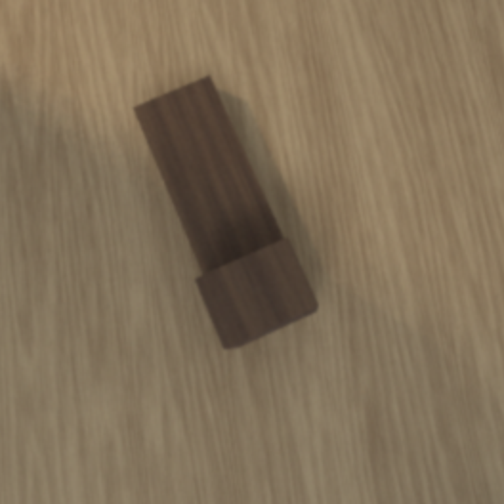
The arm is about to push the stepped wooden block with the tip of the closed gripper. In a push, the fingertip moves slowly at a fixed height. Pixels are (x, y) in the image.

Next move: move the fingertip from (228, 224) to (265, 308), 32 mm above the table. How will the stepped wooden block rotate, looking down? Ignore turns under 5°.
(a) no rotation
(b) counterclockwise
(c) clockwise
a
